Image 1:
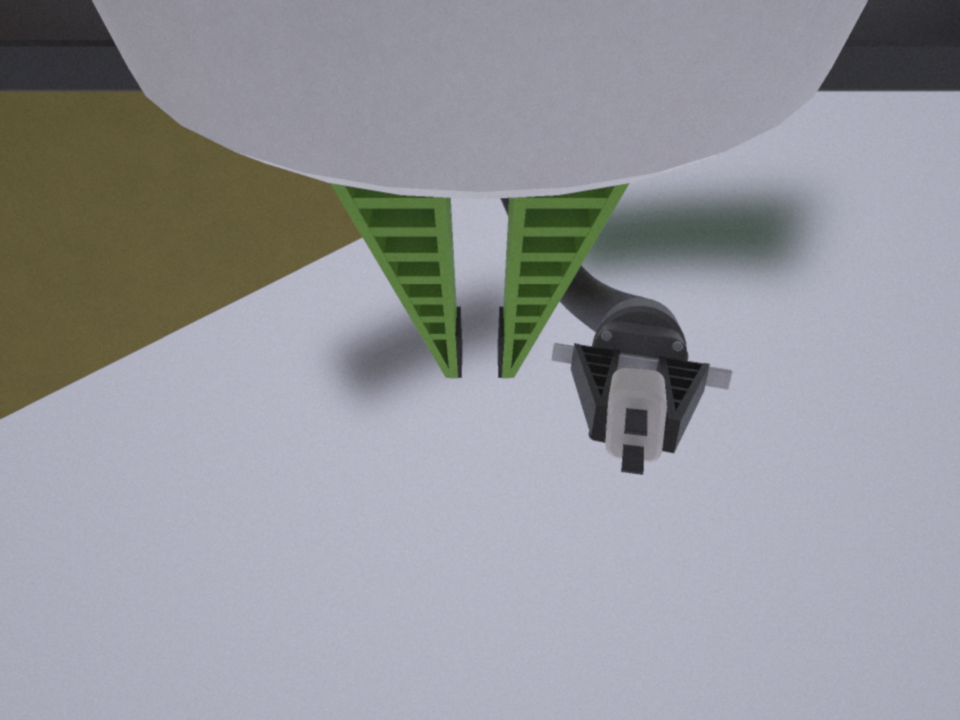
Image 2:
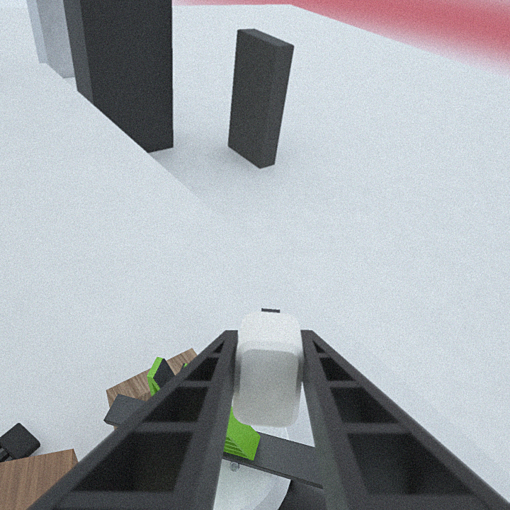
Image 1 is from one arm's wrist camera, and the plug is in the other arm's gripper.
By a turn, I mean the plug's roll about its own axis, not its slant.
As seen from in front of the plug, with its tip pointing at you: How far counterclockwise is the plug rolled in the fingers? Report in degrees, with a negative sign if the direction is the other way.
5
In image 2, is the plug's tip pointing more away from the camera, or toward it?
Away
